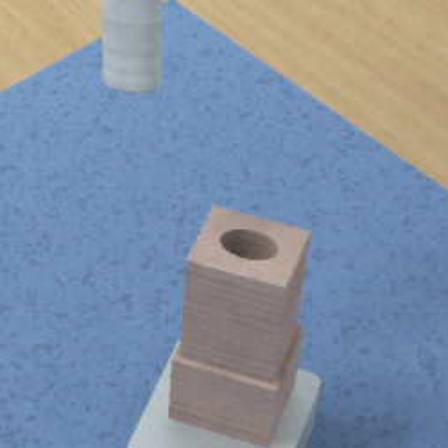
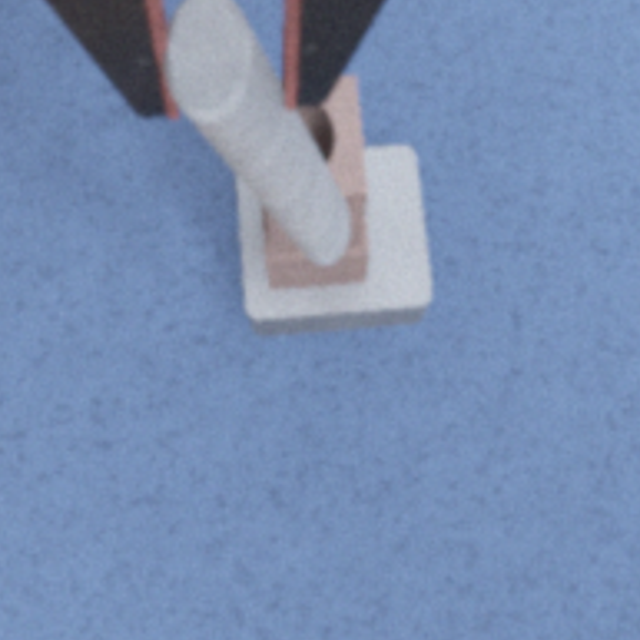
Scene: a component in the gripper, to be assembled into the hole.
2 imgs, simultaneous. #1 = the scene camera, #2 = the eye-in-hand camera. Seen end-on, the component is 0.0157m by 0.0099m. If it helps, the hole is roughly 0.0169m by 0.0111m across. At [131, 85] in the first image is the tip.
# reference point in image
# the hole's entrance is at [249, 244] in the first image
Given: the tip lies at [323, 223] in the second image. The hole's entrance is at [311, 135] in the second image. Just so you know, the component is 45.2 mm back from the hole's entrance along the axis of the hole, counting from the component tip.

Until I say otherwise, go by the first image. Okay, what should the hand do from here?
Swing the component's rear end 10 deg closer to the camera, pivoting on its tip. Move the component 34 mm right and 11 mm closer to the camera. Then slide it straight in.
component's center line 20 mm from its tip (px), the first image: [131, 14]
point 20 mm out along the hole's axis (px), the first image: [255, 192]
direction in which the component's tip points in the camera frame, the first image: [0.04, 0.74, 0.67]
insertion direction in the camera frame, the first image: [0.02, 0.61, 0.79]
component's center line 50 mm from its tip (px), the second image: [268, 142]
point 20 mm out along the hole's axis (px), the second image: [310, 98]
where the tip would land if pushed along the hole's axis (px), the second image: [322, 289]
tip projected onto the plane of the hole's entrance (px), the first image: [129, 210]
